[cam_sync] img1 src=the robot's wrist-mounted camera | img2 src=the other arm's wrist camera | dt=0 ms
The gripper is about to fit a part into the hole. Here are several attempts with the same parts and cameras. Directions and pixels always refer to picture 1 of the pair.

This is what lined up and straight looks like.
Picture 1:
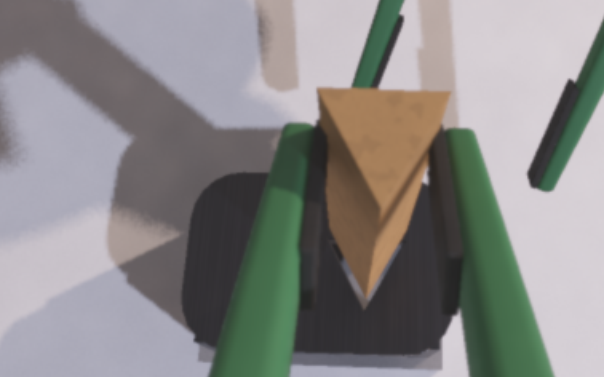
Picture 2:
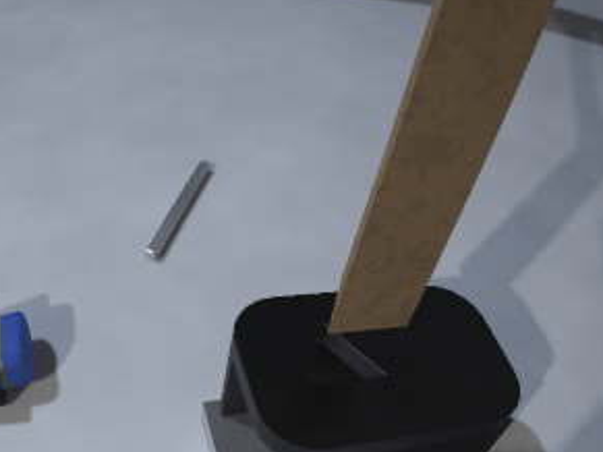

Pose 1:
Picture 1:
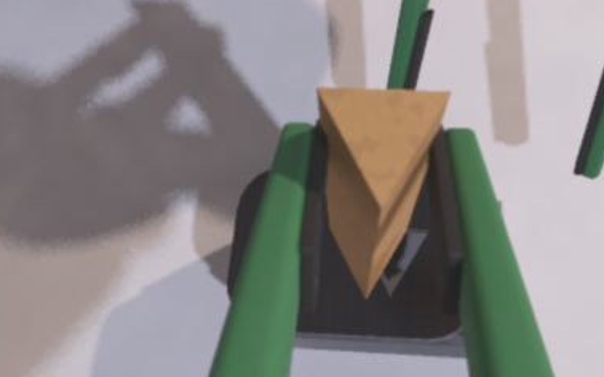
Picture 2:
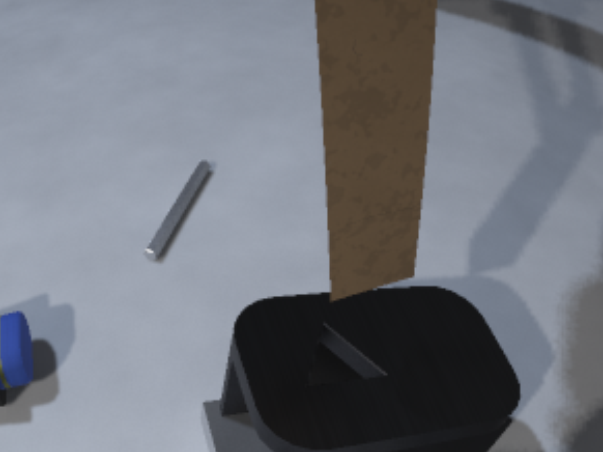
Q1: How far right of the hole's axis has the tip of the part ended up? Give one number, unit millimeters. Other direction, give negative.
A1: -1.0
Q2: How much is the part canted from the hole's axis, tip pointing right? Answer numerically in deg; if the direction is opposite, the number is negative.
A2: -16
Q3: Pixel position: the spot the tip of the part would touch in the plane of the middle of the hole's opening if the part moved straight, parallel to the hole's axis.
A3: (389,268)

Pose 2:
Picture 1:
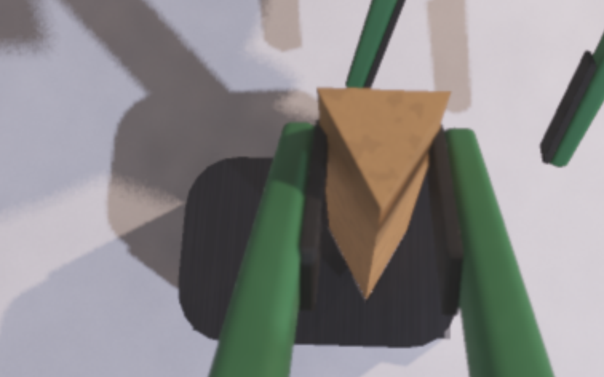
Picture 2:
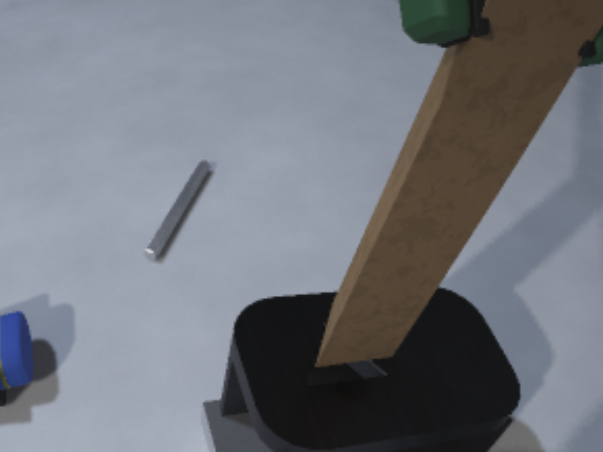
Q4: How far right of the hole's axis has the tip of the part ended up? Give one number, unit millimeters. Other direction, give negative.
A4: 0.0
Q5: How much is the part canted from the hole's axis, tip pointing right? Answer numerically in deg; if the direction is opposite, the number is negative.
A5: -2
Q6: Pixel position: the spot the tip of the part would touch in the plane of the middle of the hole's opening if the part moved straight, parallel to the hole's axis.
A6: (367,252)

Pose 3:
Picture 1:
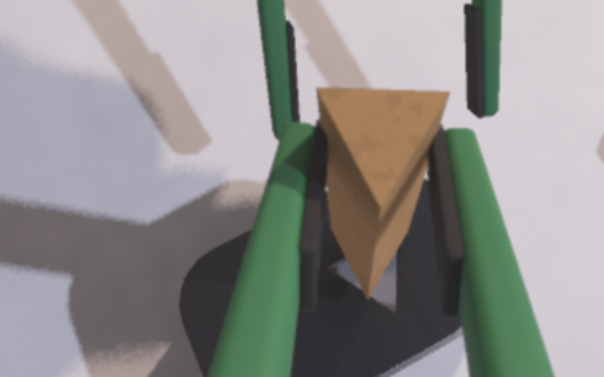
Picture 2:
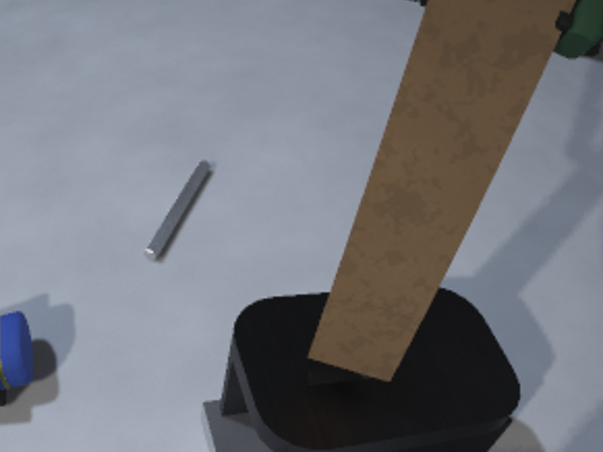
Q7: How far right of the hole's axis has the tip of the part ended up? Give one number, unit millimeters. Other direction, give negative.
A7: -1.5
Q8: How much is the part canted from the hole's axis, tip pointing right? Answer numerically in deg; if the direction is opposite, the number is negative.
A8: 0
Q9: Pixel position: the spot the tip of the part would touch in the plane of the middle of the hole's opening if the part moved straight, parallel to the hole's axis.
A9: (368,257)

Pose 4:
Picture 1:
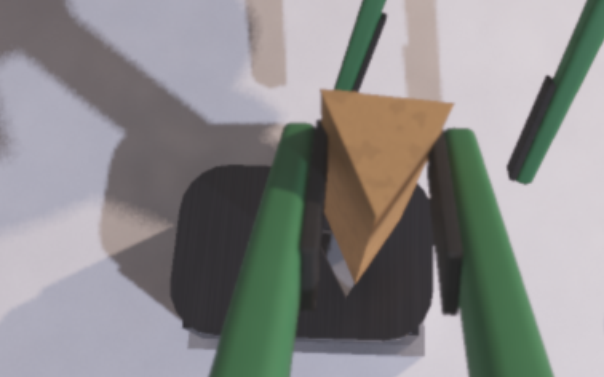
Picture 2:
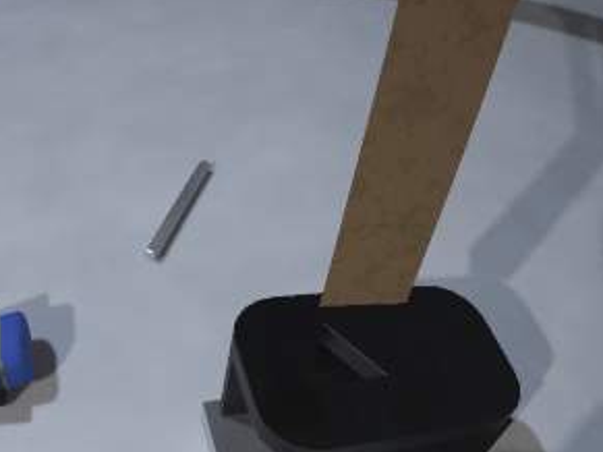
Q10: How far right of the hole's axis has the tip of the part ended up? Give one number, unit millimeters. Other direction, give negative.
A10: 2.8
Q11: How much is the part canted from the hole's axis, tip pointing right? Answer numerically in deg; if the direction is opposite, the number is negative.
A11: -1
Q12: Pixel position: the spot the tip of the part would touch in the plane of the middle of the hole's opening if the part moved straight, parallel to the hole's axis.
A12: (358,254)
